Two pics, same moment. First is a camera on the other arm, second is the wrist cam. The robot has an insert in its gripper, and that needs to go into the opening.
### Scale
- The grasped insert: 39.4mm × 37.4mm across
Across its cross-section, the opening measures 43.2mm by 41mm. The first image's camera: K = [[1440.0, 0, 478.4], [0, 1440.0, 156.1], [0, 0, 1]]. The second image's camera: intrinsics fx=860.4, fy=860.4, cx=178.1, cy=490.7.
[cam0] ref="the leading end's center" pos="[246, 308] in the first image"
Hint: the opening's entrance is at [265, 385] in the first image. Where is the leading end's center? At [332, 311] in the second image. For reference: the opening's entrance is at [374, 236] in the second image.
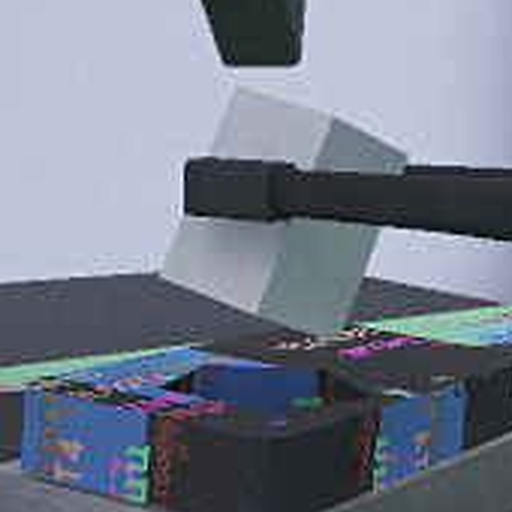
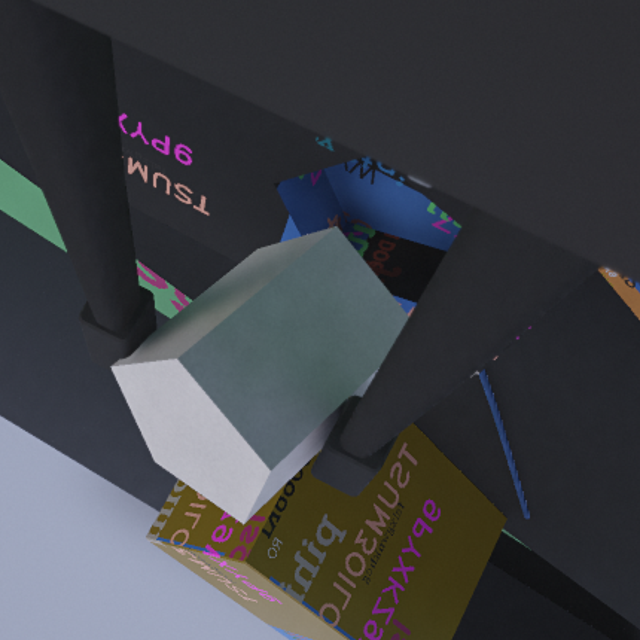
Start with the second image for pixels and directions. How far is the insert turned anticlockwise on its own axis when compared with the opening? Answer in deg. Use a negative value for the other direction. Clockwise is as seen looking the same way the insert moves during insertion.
4

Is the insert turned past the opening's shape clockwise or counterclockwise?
counterclockwise

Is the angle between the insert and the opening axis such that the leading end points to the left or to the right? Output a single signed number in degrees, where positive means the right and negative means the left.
16

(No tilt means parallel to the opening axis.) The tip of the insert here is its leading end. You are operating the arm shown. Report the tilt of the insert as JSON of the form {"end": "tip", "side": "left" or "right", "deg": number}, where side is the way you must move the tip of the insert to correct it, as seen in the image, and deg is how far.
{"end": "tip", "side": "left", "deg": 16}

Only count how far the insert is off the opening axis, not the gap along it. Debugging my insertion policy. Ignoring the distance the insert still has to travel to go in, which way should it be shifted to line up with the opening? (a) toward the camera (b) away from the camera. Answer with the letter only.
a

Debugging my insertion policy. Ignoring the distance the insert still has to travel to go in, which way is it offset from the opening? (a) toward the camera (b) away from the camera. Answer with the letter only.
b

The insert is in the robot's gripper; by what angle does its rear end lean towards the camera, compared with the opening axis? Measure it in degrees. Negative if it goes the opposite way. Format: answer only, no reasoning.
10
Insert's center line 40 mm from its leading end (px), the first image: [315, 132]
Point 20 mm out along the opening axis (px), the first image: [272, 290]
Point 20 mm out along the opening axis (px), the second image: [330, 316]
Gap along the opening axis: 15.5 mm
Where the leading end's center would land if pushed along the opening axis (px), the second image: [366, 251]
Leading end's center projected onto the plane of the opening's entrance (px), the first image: [241, 380]

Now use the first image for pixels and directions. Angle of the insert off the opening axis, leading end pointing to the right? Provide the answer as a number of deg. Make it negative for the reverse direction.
-17

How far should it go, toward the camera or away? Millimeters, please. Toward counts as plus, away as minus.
+3.5 mm
